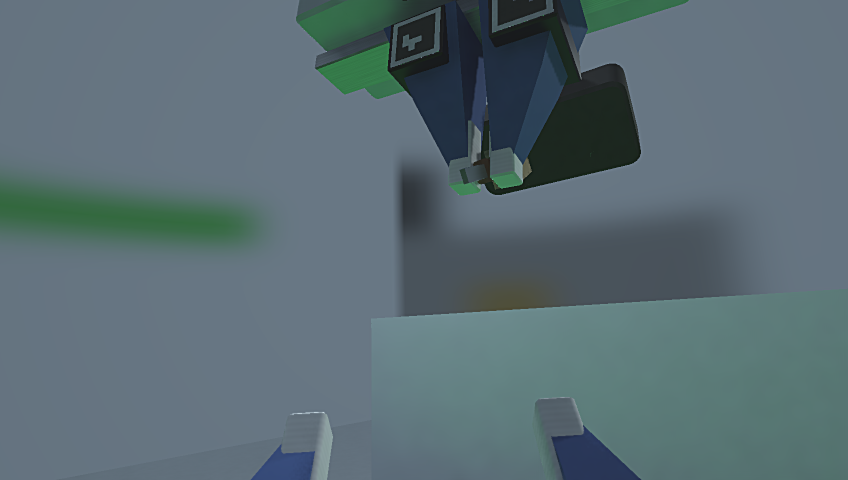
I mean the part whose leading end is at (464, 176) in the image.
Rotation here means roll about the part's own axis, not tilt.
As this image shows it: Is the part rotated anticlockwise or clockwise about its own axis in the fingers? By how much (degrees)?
Anticlockwise, 6 deg
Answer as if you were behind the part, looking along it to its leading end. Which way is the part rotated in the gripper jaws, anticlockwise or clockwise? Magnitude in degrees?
Clockwise, 6 deg
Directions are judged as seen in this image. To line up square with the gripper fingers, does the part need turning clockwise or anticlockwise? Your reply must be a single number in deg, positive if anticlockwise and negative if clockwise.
-6
